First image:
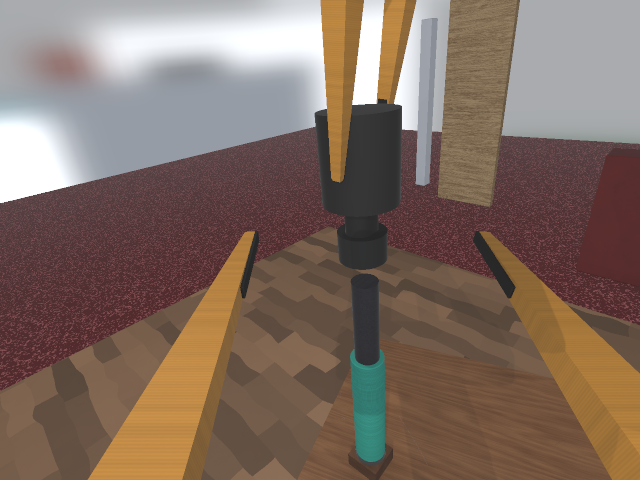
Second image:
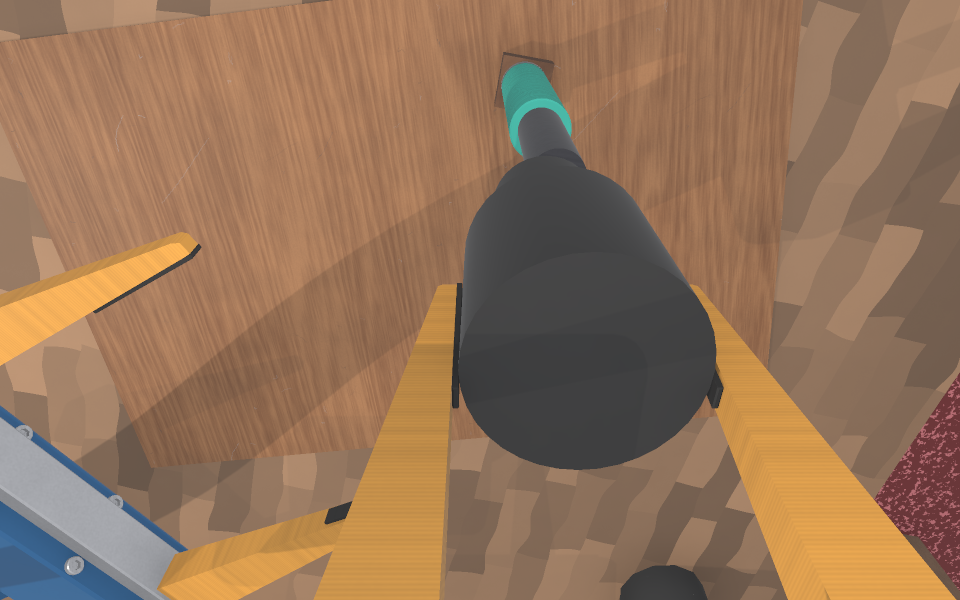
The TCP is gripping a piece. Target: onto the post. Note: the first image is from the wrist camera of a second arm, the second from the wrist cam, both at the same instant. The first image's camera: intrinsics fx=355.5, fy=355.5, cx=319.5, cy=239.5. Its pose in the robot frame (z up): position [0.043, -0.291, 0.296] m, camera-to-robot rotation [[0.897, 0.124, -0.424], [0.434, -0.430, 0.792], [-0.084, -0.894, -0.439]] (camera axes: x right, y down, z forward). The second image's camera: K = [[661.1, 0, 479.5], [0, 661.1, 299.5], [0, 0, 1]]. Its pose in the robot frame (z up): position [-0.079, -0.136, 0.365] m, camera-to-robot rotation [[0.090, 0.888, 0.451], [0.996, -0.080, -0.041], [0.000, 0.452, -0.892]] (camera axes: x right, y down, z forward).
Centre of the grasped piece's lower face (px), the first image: x=363, y=257
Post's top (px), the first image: x=364, y=281
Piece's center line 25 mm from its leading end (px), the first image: x=361, y=217
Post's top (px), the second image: x=557, y=177
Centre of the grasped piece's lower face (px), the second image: x=543, y=206
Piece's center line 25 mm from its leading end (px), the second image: x=552, y=241
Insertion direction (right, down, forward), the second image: [0.00, -0.45, 0.89]
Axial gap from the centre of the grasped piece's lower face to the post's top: 19.8 mm
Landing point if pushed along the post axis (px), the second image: x=538, y=184
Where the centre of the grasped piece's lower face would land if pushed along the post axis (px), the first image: x=364, y=286

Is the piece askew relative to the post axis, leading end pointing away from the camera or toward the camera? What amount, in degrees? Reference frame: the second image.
0.0°

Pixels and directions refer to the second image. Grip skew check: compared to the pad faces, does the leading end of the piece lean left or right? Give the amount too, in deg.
0.1° right

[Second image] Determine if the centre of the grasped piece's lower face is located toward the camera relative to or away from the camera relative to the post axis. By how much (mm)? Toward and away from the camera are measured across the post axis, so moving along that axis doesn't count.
0.2 mm away

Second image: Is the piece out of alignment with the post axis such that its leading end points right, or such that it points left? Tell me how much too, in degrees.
0.1° right

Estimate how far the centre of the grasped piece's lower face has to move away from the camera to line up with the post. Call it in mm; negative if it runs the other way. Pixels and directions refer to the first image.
6.0

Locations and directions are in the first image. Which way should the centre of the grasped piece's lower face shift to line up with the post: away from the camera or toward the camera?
Away
